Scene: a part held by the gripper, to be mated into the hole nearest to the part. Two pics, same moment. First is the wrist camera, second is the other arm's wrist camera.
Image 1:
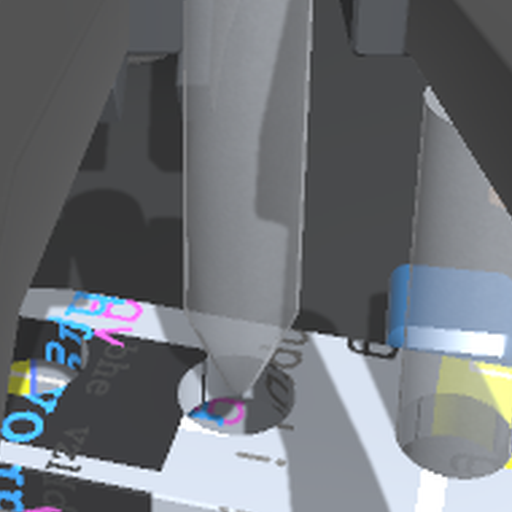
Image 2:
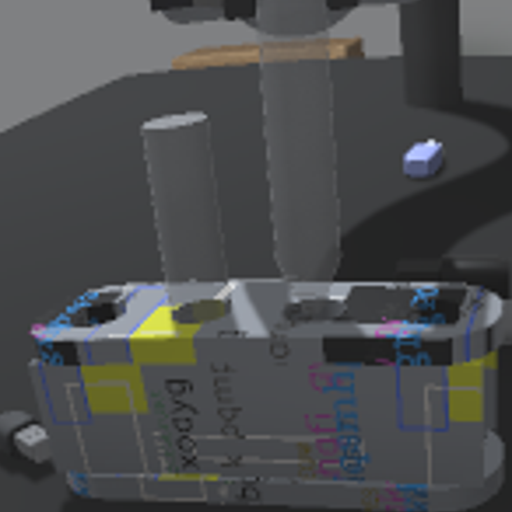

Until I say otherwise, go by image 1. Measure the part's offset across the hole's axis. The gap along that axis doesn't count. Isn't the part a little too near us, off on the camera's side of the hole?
No
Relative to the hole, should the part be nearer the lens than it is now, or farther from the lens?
Nearer
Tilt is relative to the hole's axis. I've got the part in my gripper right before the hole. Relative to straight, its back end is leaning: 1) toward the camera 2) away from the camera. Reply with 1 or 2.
1
